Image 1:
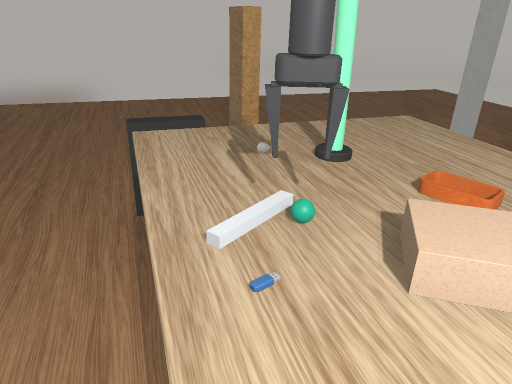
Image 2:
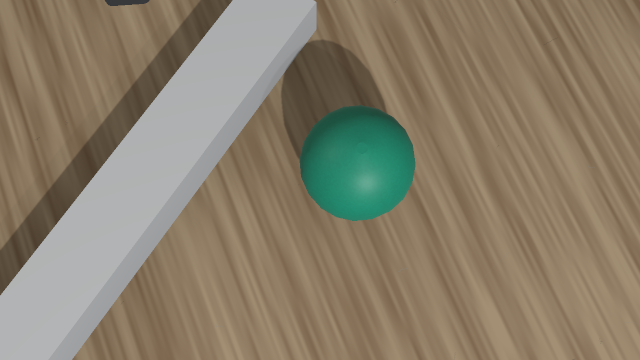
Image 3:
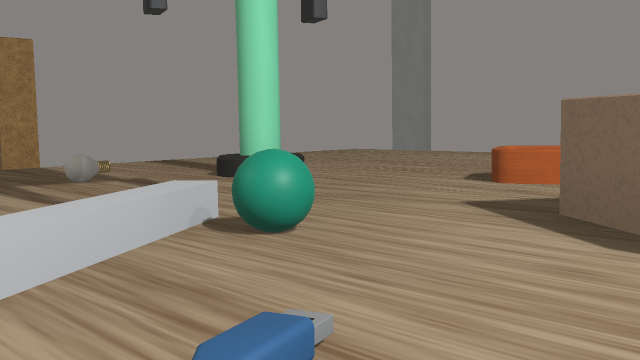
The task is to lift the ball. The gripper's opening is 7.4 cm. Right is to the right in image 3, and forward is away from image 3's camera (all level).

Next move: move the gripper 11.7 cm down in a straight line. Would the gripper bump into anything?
Yes.
